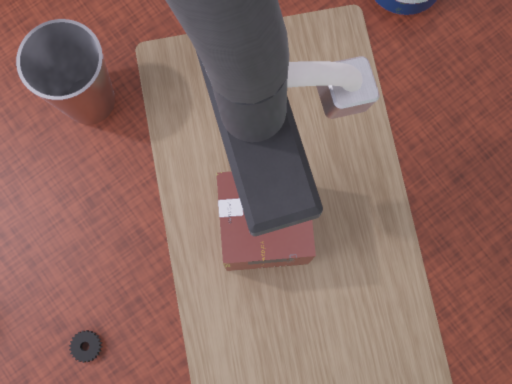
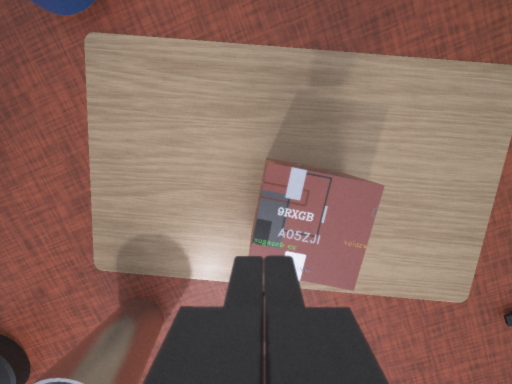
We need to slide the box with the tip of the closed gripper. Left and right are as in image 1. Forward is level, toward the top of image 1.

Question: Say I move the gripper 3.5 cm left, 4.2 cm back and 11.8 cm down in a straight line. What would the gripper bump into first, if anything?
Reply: The box
